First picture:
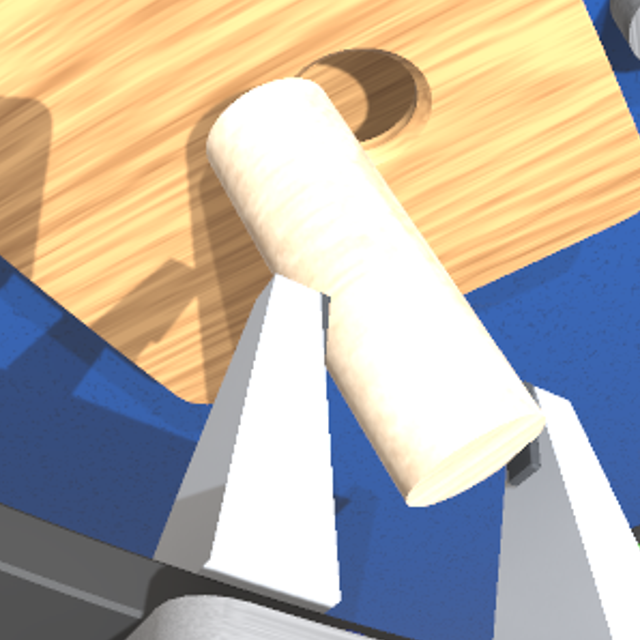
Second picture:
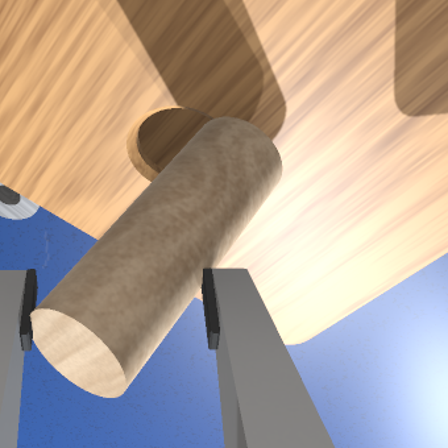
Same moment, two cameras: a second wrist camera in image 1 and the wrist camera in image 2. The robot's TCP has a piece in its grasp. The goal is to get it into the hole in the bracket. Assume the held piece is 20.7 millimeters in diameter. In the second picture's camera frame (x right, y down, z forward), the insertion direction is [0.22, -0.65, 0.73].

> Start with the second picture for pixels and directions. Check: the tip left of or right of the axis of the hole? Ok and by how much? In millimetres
13.3 mm right
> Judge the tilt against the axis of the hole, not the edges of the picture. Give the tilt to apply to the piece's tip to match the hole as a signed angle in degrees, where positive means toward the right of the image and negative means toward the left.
-21°
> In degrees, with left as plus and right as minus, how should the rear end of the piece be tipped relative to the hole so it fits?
-21°
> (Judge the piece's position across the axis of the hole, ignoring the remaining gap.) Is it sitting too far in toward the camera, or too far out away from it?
Too far in toward the camera
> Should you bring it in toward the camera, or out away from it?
Out away from it
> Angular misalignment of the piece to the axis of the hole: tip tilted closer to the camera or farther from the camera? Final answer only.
Closer
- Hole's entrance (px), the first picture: (354, 112)
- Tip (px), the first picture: (268, 129)
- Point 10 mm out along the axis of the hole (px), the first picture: (364, 153)
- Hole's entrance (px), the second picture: (179, 150)
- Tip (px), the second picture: (238, 157)
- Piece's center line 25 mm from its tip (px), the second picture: (181, 226)
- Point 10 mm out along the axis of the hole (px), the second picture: (172, 178)
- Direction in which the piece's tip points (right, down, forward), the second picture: [0.56, -0.58, 0.60]
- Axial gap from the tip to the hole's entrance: 5.4 mm
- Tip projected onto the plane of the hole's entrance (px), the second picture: (240, 142)
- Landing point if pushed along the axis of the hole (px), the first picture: (265, 107)
